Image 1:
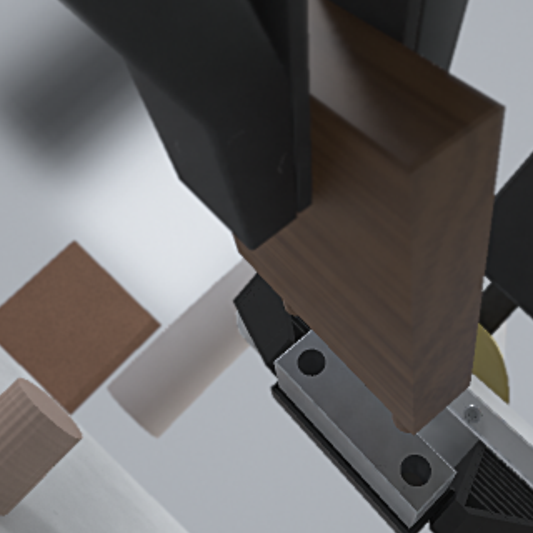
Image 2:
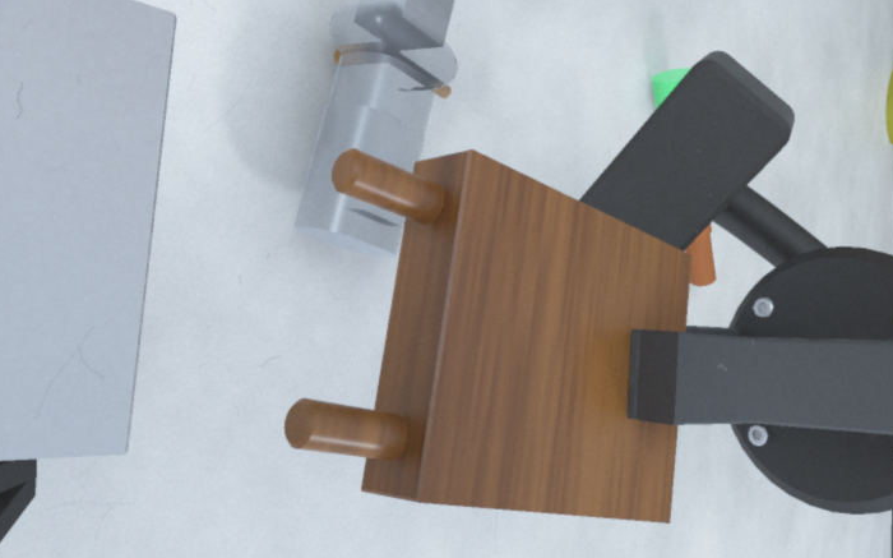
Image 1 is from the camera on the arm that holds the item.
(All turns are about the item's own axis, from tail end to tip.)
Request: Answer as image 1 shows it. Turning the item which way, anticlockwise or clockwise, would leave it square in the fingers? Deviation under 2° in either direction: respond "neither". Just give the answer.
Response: Anticlockwise
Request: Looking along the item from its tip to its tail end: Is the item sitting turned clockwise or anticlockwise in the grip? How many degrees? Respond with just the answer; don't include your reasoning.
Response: Anticlockwise, 3°
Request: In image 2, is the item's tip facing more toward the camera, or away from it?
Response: Toward
